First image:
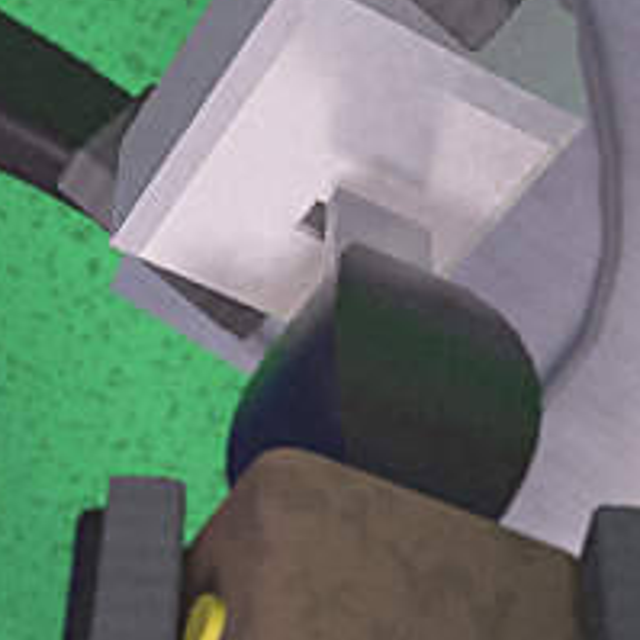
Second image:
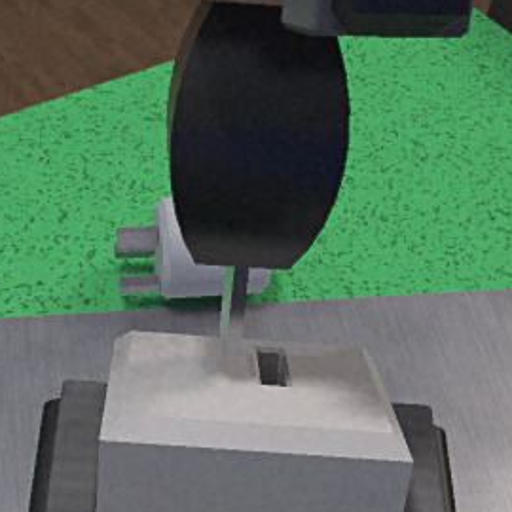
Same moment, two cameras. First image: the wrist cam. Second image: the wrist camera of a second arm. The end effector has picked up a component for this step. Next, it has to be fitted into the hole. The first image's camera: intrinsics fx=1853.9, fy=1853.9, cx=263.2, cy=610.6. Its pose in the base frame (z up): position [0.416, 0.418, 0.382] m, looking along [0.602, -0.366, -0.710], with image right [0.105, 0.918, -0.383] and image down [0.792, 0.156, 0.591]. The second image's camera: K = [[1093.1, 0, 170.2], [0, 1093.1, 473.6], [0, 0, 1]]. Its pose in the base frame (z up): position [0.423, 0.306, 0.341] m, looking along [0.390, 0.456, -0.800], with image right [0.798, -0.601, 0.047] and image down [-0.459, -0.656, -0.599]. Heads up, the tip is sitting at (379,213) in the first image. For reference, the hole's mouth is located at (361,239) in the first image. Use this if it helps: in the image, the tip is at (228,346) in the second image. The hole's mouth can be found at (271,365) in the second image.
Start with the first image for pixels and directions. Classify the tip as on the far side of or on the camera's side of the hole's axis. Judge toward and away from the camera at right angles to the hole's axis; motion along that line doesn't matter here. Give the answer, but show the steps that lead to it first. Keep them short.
The first image: tip at (379,213), hole at (361,239)
The second image: tip at (228,346), hole at (271,365)
Let g be the gap along the axis, d the offset away from the first image's camera, and s the offset to the right in the first image
s ≈ 1.5 mm
In the first image it looks -2.1 mm out along the axis: 0.67 g + 0.74 d - 0.01 s = -2.1
In the second image it looks 1.6 mm out along the axis: 0.92 g + 0.24 d + 0.3 s = 1.6
Solving: g = 2.6 mm, d = -5.2 mm
Answer: camera's side
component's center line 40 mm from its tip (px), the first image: (381,609)
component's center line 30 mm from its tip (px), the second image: (258,59)
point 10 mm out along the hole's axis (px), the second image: (282,280)
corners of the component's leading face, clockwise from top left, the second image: (219,331), (232,332), (238,361), (224,360)
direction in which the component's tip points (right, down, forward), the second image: [-0.07, 0.87, 0.48]
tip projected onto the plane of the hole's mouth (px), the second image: (226,367)
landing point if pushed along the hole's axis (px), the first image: (379,191)
